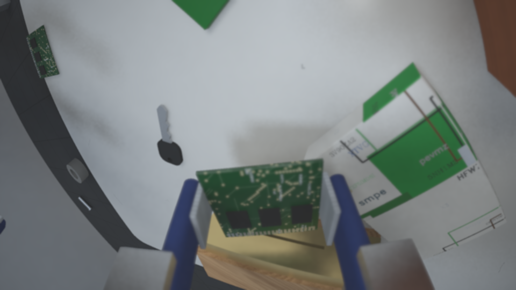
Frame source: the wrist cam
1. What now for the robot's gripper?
Tilt the grasped module's rear end 3 degrees to the right and 6 degrees further from the camera, pivoting on its leading end. Twist it 21 degrees clockwise, as seen from its rear end. Move the grasped module 0.57 cm to the right and 0.37 cm further from the camera. Then slide it straight in.

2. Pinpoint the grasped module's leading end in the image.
(271, 233)

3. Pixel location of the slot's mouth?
(282, 238)

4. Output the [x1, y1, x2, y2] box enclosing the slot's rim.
[241, 226, 324, 249]

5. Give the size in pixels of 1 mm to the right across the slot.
1.8

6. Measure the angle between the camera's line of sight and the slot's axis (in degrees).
33 degrees

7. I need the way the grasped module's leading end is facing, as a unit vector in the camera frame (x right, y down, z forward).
[0.13, 0.74, 0.66]

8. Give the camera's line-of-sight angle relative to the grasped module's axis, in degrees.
29 degrees

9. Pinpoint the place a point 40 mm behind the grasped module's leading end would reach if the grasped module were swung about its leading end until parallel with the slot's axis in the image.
(267, 175)

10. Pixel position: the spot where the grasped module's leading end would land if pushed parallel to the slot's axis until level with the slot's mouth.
(271, 244)

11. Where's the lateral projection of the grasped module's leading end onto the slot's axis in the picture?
(282, 226)
